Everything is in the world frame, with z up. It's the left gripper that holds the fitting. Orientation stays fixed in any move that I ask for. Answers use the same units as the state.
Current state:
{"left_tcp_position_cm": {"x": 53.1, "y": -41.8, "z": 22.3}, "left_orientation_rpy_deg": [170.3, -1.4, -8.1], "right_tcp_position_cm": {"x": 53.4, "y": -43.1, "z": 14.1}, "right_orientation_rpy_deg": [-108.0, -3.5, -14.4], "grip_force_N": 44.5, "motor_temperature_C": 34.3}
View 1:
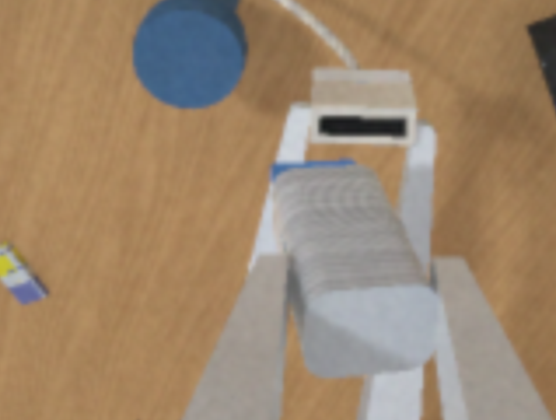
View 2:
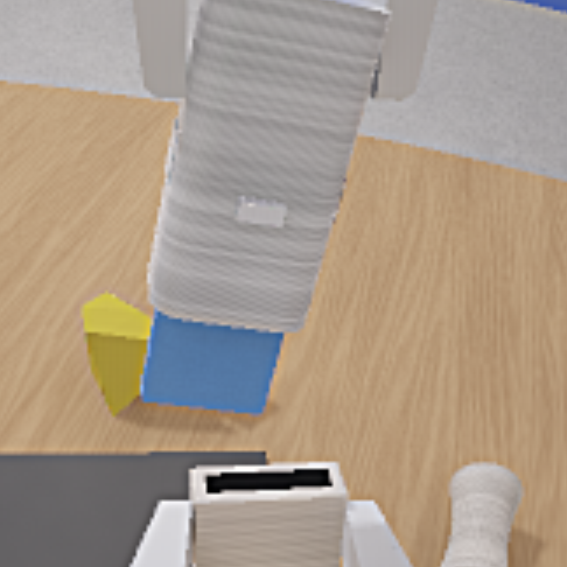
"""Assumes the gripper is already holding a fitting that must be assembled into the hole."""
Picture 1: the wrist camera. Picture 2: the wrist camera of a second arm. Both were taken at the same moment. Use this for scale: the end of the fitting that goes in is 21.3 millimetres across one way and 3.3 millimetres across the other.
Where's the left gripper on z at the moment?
22.3 cm
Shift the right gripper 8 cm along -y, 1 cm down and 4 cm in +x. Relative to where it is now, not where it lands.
{"x": 4.0, "y": -8.0, "z": -1.0}
